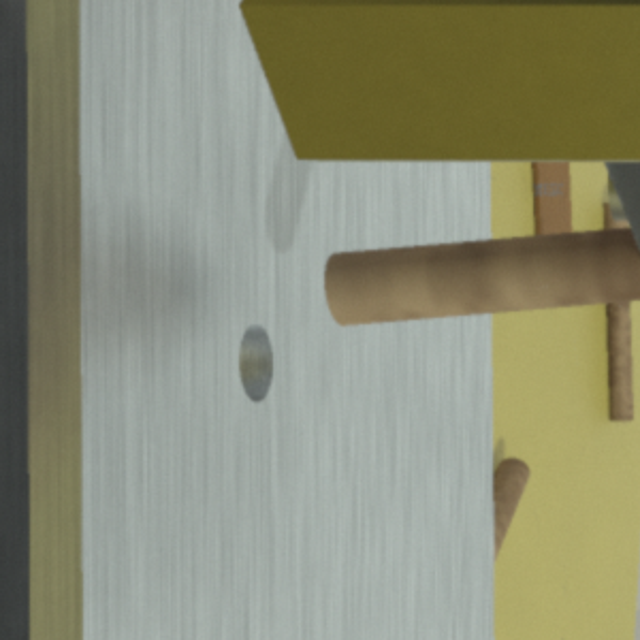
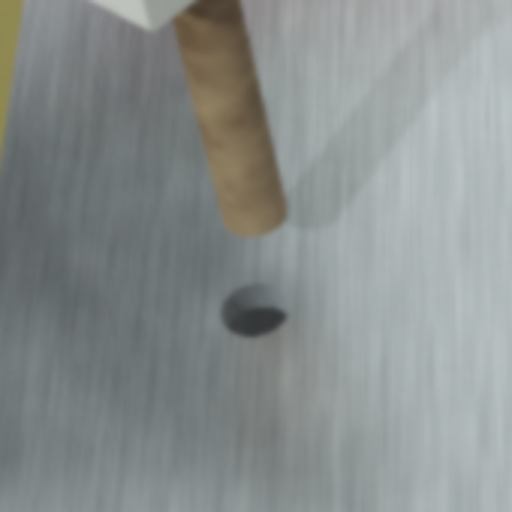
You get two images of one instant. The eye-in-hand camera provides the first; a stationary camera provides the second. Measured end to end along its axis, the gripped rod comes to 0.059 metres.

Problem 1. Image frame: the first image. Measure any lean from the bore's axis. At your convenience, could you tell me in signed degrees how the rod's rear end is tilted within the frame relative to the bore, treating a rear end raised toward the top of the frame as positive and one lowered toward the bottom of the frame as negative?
+4°
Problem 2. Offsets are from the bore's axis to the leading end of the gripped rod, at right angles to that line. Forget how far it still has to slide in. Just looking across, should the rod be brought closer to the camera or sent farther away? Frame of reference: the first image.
closer
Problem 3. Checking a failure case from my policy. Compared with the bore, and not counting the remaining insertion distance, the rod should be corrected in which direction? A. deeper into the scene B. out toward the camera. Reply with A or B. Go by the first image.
B
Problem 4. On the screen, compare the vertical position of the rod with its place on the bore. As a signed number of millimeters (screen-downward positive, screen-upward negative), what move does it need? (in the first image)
+6.4 mm
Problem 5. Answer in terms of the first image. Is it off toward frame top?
Yes
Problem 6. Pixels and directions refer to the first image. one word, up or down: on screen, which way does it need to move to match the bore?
down
